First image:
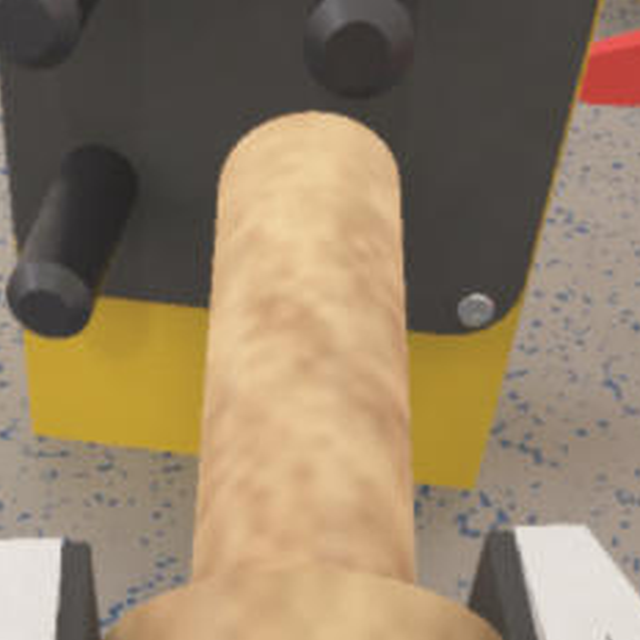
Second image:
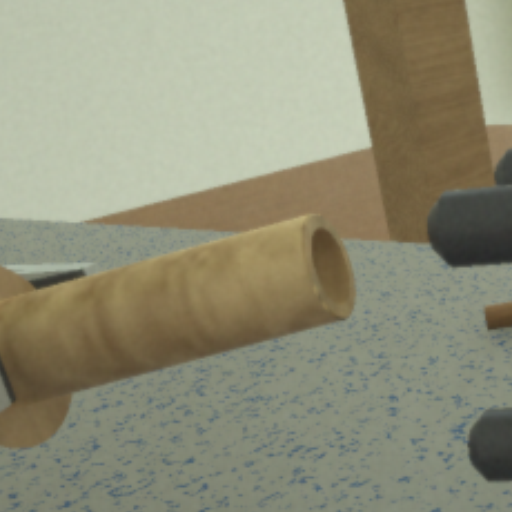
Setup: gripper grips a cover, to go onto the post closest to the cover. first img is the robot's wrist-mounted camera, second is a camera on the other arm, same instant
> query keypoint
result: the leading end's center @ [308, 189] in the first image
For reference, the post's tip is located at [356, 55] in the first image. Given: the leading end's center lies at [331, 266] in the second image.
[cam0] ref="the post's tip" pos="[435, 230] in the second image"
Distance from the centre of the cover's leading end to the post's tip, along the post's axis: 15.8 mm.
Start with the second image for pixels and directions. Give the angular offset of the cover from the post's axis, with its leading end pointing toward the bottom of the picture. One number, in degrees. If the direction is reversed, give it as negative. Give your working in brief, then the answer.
Leading end at [331, 266]
30 mm back along its center line: [119, 324]
If it were straight, that would be at [120, 282]
The difference has a component of 40.7 px toward the bottom of the picture
At about 7.5 px/mm, that's 40.7 / 7.5 = 5.4 mm
Its back end leans asin(5.4 / 30) = 10° that way, so its leading end points toward the top of the picture
Final answer: -10
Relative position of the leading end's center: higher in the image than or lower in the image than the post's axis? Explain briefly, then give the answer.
Leading end at [331, 266], post at [435, 230]
Gap along the axis ≈ 15.8 mm
Pushed straight on, it lands at [447, 257]
Its miss has a component of 27.3 px toward the bottom of the picture
Scale that way ≈ 7.89 px/mm
Offset = 27.3 / 7.89 = 3.5 mm
Final answer: lower
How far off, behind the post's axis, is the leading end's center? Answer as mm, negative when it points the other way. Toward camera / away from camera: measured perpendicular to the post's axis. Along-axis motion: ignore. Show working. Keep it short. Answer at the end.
The second image: leading end at [331, 266], post at [435, 230]
The first image: leading end at [308, 189], post at [356, 55]
Let g be the gap along the axis, d the offset away from the second image's camera, and s the offset downward in the second image
s ≈ 3.5 mm
In the second image it looks 13.7 mm out along the axis: 0.94 g - 0.35 d = 13.7
In the first image it looks -2.0 mm across the axis (right is positive): -0.96 d + 0.28 s = -2.0
Solving: g = 15.7 mm, d = 3.1 mm
Final answer: 3.1
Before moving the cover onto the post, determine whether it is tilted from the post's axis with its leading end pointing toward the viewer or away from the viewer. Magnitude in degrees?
away, 4°
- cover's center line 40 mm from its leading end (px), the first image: [302, 603]
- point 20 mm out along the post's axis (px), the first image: [336, 170]
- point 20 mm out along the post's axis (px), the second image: [286, 242]
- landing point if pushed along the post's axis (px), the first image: [326, 99]
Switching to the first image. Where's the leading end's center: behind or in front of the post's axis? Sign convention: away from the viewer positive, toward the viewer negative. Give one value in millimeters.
4.2
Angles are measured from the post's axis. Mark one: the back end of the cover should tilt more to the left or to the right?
left
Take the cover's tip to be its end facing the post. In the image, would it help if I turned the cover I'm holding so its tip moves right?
Yes
